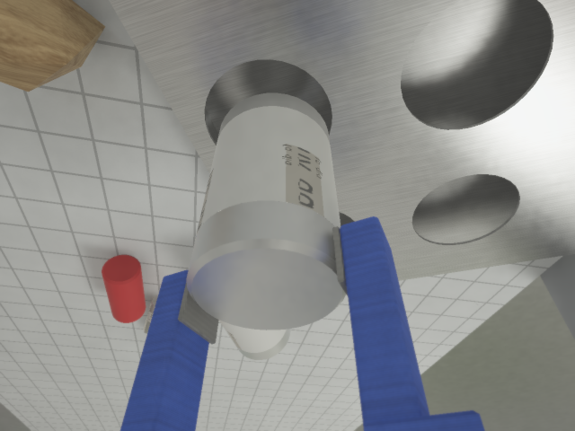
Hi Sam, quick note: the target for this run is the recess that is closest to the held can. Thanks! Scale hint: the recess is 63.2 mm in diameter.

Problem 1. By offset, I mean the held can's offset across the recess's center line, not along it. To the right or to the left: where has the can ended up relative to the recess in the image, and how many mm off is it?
To the right, 3.4 mm
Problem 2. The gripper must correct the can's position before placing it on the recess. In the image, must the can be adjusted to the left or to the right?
To the left
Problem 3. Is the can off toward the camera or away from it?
away
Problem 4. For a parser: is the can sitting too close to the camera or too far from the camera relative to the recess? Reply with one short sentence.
It is too far from the camera.
